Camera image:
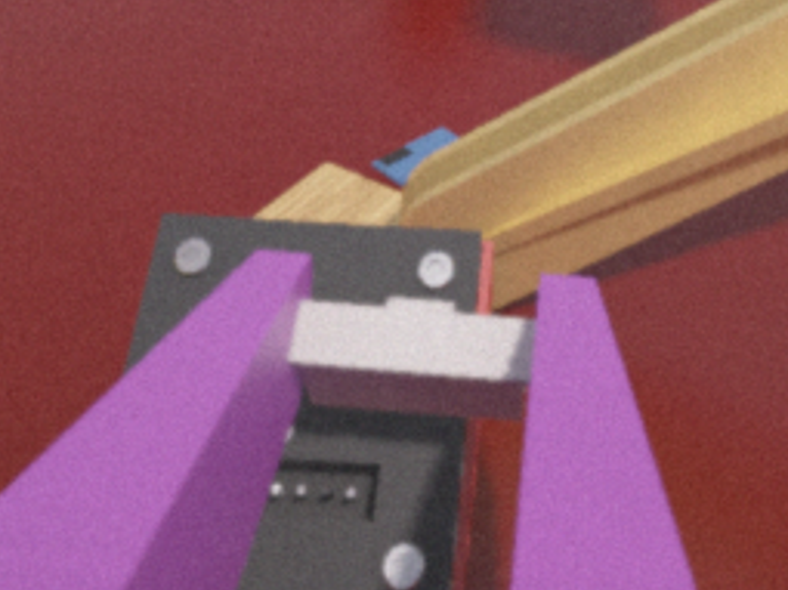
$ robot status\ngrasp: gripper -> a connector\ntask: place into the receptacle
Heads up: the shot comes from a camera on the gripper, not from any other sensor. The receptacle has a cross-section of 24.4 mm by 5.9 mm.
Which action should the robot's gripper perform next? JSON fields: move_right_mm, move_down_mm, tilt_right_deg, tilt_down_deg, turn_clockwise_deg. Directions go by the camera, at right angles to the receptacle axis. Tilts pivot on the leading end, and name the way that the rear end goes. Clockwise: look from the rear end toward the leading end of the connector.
{"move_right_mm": -17.2, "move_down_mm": 8.5, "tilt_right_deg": 0, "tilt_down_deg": 5, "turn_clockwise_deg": -2}
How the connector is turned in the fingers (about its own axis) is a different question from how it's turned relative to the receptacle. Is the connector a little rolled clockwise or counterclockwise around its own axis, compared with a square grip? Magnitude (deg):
0°
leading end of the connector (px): (420, 387)
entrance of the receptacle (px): (274, 487)
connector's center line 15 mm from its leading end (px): (415, 345)
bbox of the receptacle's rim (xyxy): [164, 453, 380, 521]
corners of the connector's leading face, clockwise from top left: (322, 353), (526, 369), (521, 422), (312, 405)
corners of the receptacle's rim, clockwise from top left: (177, 453), (380, 463), (373, 521), (164, 511)
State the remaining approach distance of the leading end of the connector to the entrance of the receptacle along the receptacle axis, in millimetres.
Can't tell exactly from nearly end-on: roughly 9 to 28 mm. A look from the side would help.
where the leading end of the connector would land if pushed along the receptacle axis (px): (426, 408)
